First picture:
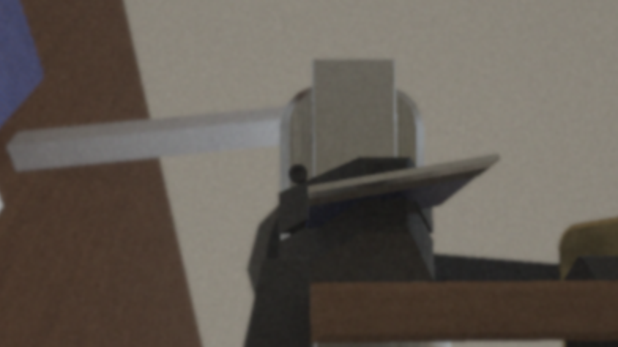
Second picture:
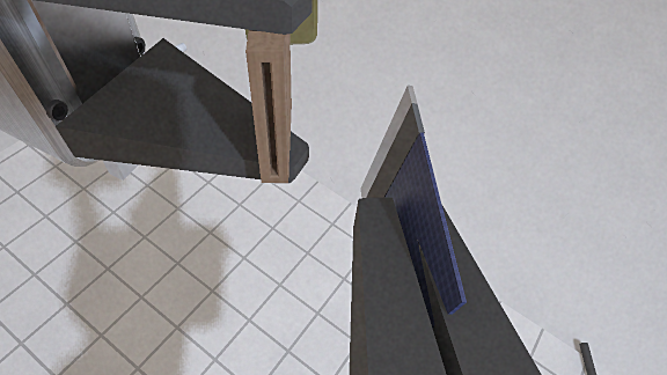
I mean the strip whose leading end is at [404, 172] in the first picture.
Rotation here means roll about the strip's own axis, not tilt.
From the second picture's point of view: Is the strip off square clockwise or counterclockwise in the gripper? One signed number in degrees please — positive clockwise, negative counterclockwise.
10
